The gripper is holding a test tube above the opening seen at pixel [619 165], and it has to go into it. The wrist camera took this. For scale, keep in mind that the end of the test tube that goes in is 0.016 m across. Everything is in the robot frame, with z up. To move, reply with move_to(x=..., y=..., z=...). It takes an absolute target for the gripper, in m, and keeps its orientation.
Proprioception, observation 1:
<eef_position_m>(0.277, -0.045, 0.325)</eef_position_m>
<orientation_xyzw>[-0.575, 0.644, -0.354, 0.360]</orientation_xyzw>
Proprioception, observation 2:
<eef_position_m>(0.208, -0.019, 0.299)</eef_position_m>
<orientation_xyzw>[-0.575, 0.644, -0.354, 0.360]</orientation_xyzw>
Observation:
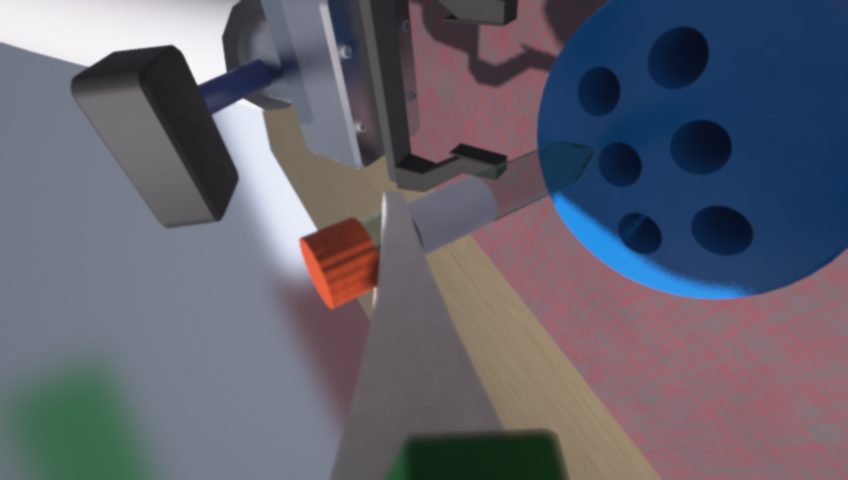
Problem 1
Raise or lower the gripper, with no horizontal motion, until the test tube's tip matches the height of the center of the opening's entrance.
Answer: move_to(x=0.208, y=-0.019, z=0.295)
